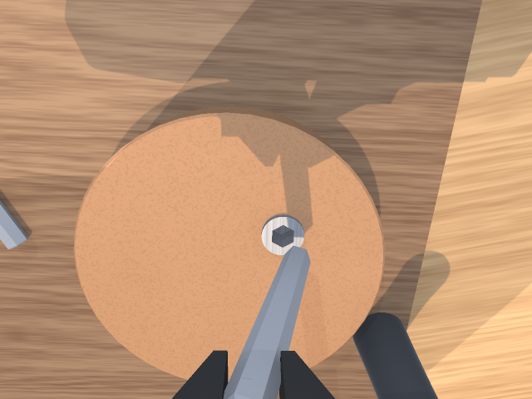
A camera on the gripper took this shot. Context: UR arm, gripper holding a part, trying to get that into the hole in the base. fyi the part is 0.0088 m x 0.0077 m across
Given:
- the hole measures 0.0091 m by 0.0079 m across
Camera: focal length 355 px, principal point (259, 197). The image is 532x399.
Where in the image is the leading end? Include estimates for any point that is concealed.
(297, 257)

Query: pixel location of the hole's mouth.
(282, 236)

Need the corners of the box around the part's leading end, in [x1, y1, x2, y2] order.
[287, 247, 308, 267]

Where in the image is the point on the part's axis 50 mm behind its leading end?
(263, 357)

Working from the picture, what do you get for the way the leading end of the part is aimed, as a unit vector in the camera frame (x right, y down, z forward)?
[0.24, -0.23, 0.94]

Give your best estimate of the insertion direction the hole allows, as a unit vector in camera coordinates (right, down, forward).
[0.00, -0.35, 0.94]

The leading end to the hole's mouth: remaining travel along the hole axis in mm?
11.7 mm

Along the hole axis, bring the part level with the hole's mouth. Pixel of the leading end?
(294, 240)

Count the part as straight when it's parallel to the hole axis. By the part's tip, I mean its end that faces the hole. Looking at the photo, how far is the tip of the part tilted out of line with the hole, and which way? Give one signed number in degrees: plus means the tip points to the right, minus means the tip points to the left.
12°

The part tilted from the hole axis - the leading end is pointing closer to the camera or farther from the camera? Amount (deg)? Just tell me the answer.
Farther, 9°

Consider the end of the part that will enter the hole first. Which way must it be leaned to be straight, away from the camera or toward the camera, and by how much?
Toward the camera, 9°

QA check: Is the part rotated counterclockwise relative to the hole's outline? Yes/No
Yes

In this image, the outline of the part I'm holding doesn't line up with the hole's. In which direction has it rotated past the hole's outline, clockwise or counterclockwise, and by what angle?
Counterclockwise, 20°.

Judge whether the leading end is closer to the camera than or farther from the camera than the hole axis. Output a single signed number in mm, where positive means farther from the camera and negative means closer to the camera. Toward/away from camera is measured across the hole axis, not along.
2.5

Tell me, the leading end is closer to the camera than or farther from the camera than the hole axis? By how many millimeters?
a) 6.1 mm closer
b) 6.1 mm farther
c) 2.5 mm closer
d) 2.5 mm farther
d

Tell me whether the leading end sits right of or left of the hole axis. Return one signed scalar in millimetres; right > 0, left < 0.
3.9

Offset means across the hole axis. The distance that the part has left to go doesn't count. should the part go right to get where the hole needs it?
no

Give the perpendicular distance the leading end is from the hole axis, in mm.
4.6 mm
